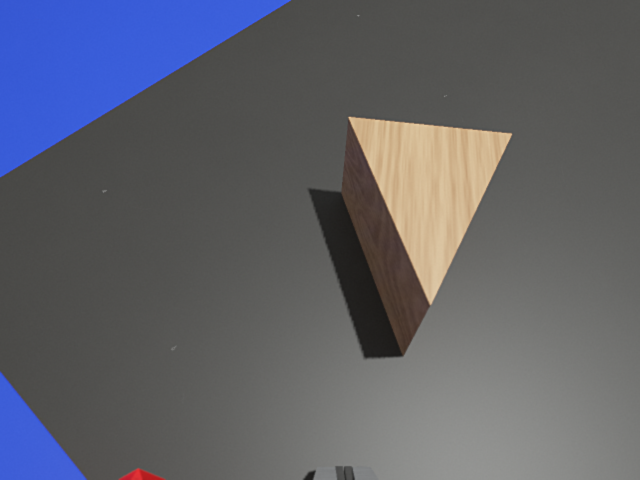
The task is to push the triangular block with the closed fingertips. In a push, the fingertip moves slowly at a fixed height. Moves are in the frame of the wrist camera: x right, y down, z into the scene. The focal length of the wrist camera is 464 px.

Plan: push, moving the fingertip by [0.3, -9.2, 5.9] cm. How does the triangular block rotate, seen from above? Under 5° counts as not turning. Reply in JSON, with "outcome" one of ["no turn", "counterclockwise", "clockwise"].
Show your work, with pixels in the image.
The push goes from [343, 473] to [344, 178].
In the image, it goes mostly up.
The center of mass is at [416, 214]. Projected to the push's height, it's at [408, 239].
The push's line passes left of the center of mass.
Pushing up, left of the center of mass, turns it clockwise.
Answer: {"outcome": "clockwise"}

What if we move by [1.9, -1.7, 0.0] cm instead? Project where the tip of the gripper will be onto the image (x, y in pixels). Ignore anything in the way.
[410, 415]
